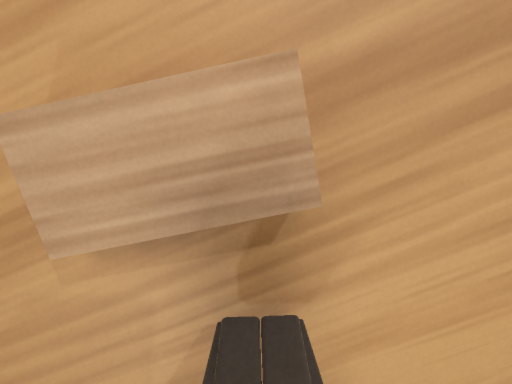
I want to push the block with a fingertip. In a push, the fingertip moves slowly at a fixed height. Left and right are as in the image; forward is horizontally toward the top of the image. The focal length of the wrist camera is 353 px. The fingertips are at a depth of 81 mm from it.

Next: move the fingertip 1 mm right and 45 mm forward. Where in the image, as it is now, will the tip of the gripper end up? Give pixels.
[268, 141]

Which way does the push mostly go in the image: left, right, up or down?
up

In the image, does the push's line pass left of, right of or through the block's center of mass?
Right of it

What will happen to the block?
It slides, and turns counterclockwise by about 35° (seen from above).
